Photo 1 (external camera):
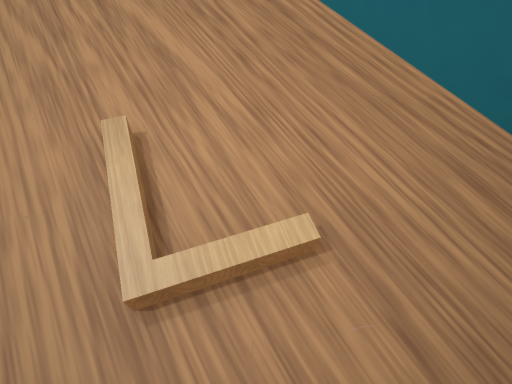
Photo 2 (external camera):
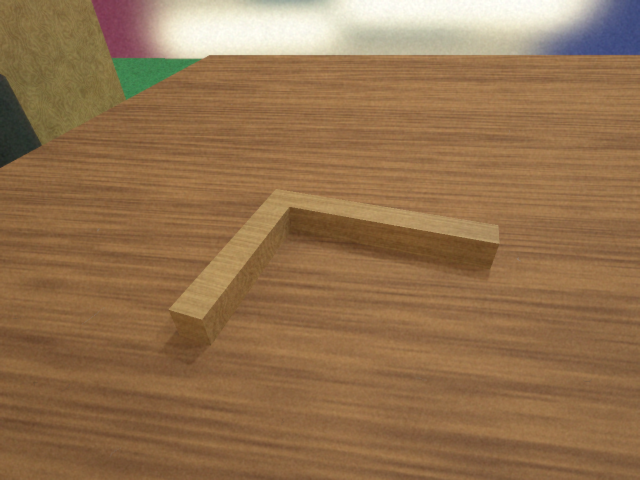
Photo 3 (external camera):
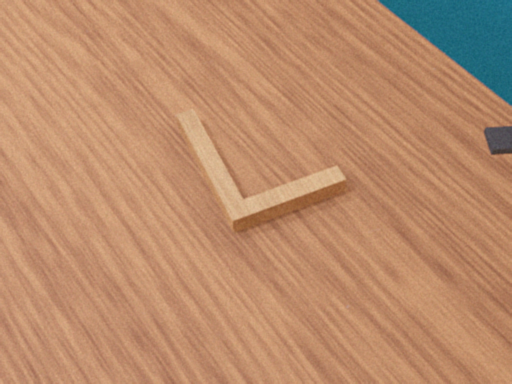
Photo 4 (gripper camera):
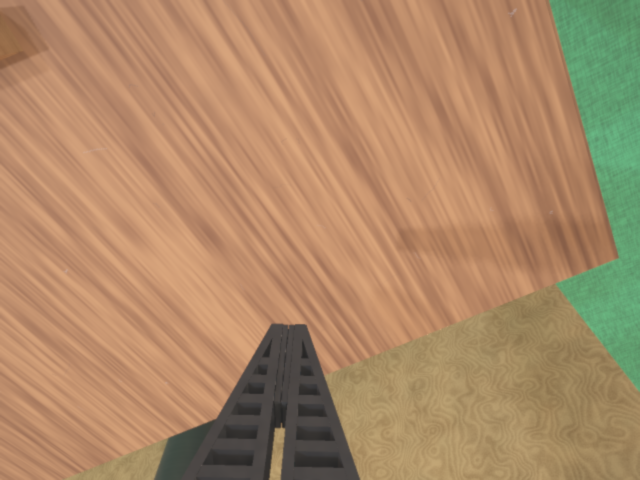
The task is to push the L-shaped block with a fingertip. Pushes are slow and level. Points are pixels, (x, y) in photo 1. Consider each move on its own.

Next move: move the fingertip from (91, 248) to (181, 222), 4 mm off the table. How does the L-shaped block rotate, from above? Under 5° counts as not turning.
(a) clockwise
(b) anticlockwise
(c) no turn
c

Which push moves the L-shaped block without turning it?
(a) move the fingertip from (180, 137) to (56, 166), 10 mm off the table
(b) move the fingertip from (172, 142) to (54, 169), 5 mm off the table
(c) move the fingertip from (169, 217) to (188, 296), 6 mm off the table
(c)

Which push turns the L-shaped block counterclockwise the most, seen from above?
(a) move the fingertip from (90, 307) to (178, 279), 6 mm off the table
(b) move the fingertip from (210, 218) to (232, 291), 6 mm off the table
(a)
